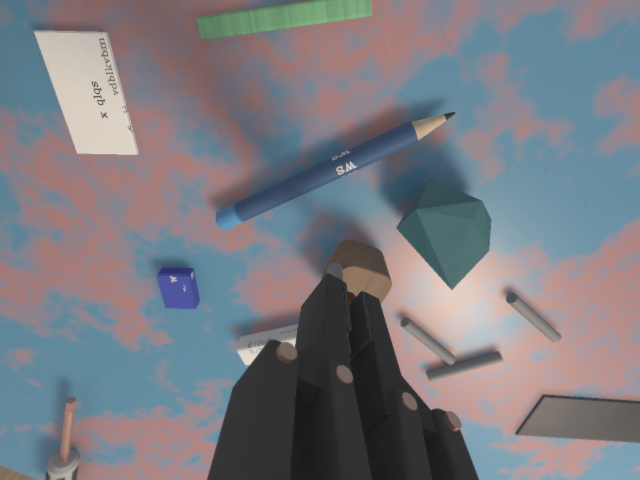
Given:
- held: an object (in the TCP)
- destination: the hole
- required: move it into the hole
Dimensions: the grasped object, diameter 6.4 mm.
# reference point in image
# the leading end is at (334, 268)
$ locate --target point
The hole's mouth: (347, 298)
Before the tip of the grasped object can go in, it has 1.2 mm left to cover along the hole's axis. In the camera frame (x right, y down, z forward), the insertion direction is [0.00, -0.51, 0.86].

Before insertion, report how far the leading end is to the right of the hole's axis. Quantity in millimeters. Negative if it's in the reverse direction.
-4.5
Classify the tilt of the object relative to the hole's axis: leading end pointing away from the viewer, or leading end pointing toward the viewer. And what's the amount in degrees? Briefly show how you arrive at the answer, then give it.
If it were straight, the object would be seen about 35° from end-on
It's seen about 35° from end-on
Its back end leans 35 - 35 = 0°
Answer: 0 degrees
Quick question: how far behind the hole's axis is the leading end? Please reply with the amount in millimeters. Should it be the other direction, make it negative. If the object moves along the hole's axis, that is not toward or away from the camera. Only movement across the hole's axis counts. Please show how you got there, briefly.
Leading end at (334, 268), hole at (347, 298)
Gap along the axis ≈ 1.2 mm
Pushed straight in, it lands at (334, 266)
Its miss has a component of 32.7 px toward the viewer
Scale that way ≈ 1.76 px/mm
Offset = 32.7 / 1.76 = 18.6 mm
Answer: -18.6
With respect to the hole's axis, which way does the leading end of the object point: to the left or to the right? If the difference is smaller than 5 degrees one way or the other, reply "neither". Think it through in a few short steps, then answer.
Leading end at (334, 268)
10 mm back along its center line: (335, 282)
If it were straight, that would be at (335, 282)
The difference has a component of 0.0 px to the left
At about 2.45 px/mm, that's 0.0 / 2.45 = 0.0 mm
Its back end leans asin(0.0 / 10) = 0° that way
Answer: neither
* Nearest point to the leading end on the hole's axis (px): (347, 300)
